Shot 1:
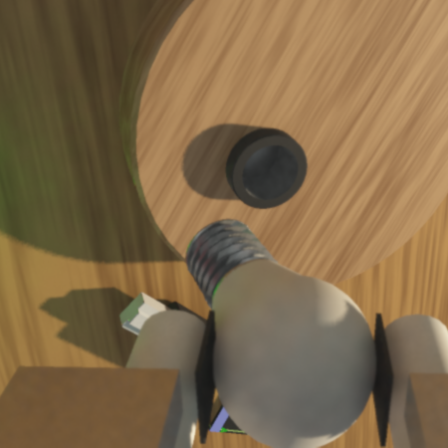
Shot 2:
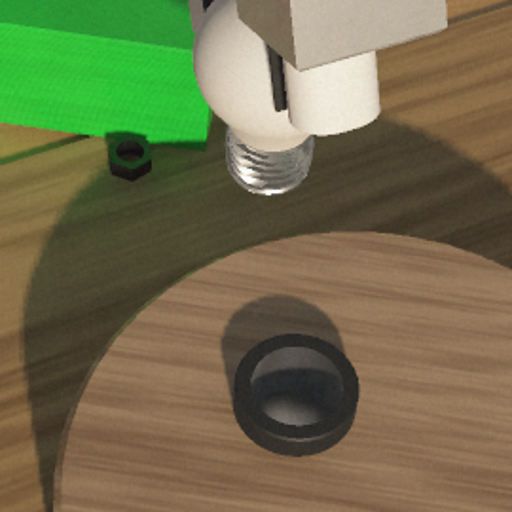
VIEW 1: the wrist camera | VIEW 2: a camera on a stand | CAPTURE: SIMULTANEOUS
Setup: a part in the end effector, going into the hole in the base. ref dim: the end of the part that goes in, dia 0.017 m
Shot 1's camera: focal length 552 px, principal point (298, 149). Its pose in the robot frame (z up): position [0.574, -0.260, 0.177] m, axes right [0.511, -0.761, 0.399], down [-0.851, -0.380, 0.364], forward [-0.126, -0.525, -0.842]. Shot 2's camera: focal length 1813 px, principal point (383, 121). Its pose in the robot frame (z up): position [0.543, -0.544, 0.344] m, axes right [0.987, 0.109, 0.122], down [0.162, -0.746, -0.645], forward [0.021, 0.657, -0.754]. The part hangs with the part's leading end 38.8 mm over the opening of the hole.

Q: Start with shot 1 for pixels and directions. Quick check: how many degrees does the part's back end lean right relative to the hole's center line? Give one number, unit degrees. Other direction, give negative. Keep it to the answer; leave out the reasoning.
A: +6
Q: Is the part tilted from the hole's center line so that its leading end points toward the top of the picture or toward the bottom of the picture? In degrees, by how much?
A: up, 5°
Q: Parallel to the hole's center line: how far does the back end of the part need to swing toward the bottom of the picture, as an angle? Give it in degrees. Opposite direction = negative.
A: -5
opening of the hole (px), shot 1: (270, 173)
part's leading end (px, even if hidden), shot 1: (218, 248)
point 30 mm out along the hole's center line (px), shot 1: (311, 218)
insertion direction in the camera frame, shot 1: [-0.40, -0.36, 0.84]
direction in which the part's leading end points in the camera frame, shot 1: [-0.50, -0.43, 0.76]
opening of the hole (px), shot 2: (297, 385)
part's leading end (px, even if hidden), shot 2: (268, 160)
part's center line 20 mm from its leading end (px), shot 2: (272, 104)
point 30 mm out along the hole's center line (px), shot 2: (310, 300)
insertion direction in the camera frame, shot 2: [-0.12, 0.65, 0.75]
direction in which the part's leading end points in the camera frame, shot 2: [-0.09, 0.53, 0.84]
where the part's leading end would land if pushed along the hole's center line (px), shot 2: (254, 276)
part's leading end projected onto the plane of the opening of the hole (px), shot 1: (181, 179)
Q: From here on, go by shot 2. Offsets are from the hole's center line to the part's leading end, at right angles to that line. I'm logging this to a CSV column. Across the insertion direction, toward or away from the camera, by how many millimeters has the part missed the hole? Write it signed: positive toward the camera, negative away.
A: -25.2
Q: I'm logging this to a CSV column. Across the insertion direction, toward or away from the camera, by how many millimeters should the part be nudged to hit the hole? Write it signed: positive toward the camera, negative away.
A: 25.2
